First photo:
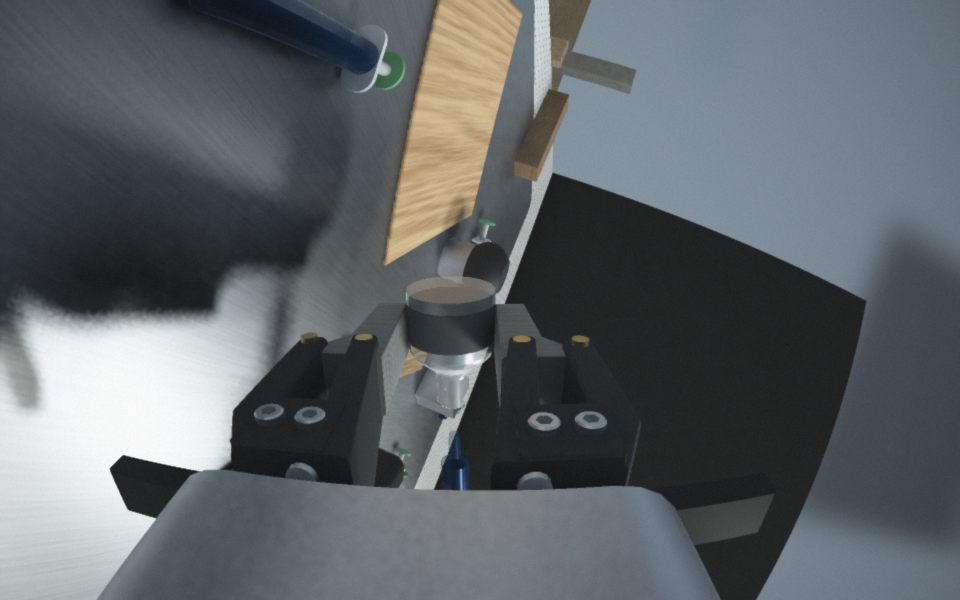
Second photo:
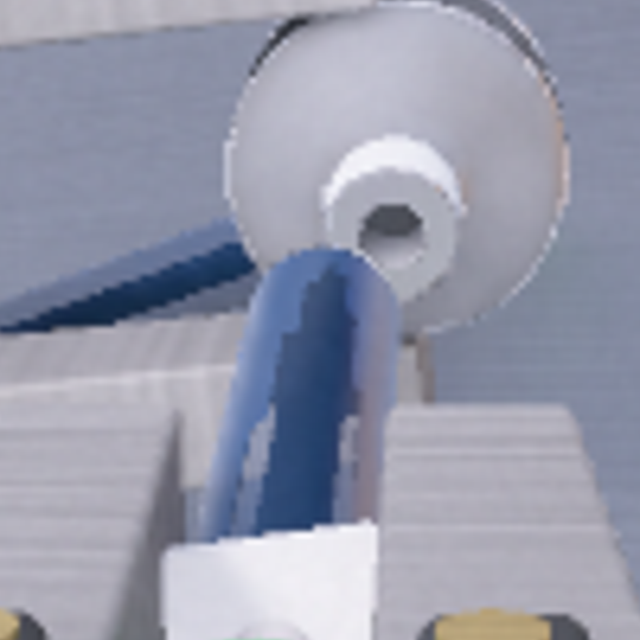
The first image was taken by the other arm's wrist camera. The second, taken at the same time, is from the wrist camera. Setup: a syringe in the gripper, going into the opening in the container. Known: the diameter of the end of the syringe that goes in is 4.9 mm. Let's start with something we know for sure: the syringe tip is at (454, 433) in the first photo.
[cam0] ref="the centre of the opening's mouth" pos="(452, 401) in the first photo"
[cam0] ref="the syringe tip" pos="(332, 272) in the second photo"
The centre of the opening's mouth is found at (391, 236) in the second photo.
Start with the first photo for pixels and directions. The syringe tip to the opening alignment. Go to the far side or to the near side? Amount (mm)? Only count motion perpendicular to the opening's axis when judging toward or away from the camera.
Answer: 4 mm to the far side
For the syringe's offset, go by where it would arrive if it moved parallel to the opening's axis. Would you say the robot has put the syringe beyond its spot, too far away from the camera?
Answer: No
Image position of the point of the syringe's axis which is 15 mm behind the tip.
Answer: (454, 464)
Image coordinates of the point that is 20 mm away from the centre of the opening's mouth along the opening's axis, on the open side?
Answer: (453, 443)
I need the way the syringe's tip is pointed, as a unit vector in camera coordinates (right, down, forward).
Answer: [0.01, -0.94, -0.33]
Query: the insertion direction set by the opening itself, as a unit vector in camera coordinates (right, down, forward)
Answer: [0.01, -0.94, -0.33]
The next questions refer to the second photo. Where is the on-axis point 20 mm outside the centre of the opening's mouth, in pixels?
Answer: (386, 302)
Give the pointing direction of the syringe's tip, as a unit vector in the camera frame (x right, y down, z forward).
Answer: [0.02, -0.27, 0.96]
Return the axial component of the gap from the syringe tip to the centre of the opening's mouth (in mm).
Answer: 12
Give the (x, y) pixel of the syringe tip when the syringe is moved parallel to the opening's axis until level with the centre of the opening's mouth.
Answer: (337, 235)
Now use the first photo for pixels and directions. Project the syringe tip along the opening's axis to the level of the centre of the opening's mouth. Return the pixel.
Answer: (453, 407)
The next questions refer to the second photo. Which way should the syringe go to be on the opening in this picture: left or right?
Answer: right
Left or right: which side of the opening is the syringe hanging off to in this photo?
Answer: left
